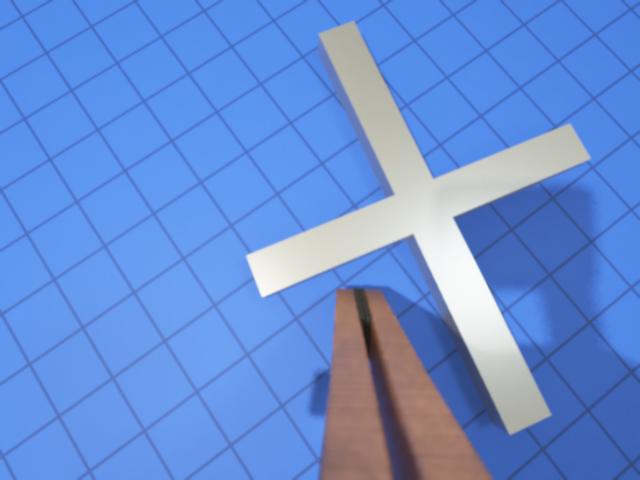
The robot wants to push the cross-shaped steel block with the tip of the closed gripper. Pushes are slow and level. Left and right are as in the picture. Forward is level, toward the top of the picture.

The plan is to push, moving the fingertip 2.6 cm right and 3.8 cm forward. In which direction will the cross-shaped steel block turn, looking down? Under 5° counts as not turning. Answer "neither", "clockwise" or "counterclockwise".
neither

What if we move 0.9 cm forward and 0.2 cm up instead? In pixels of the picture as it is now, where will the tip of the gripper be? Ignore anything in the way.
(357, 282)
